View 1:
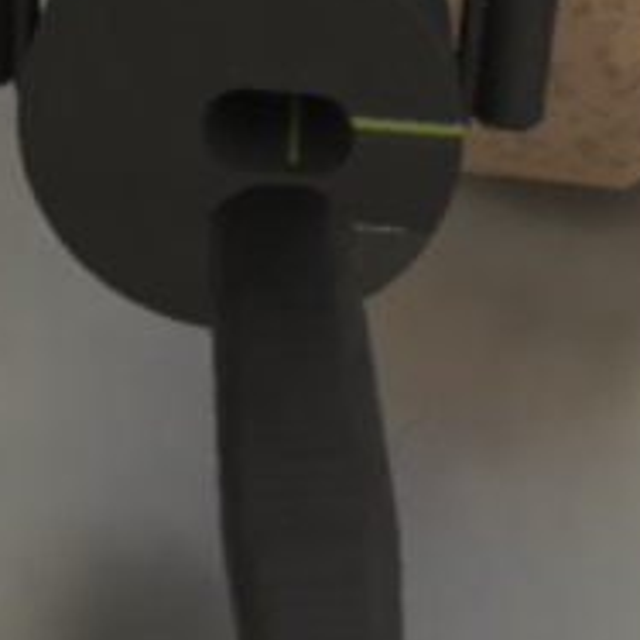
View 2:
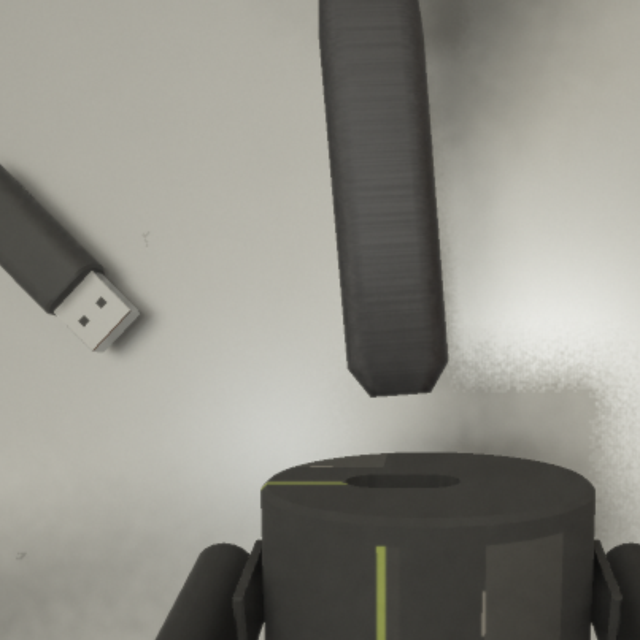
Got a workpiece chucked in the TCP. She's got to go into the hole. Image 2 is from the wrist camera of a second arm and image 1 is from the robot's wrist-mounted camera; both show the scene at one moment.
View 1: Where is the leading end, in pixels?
[277, 203]
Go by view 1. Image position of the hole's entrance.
[277, 132]
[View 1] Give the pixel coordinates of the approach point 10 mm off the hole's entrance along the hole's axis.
[275, 178]
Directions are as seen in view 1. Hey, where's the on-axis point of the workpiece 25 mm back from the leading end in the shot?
[293, 362]
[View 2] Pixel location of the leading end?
[400, 395]
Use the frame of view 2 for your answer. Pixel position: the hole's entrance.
[403, 480]
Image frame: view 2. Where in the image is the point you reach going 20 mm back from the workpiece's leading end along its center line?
[388, 243]
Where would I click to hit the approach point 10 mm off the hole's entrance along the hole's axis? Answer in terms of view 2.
[403, 406]
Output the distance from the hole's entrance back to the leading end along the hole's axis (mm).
11.3
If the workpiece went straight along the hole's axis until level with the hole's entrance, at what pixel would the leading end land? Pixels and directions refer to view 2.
[400, 477]
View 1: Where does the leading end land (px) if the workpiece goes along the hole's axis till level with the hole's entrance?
[280, 151]
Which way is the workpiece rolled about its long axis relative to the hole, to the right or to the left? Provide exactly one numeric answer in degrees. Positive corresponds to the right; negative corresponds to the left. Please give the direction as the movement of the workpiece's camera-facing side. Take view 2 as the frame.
4
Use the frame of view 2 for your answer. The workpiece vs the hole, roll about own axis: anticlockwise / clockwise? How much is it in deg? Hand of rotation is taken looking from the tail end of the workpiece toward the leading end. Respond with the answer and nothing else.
4° anticlockwise
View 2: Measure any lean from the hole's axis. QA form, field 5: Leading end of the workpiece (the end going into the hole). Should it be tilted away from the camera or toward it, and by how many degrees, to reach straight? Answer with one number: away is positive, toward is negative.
4°
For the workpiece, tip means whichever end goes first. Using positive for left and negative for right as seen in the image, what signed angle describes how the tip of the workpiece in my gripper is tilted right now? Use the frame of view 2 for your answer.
-5°
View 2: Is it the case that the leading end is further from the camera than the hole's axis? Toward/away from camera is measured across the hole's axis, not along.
yes
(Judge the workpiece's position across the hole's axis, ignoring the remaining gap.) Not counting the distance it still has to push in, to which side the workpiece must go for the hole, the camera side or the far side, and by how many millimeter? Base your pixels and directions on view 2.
To the camera side, 2.0 mm.
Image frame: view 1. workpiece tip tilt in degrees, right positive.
-5
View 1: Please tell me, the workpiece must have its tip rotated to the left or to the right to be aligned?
To the right.
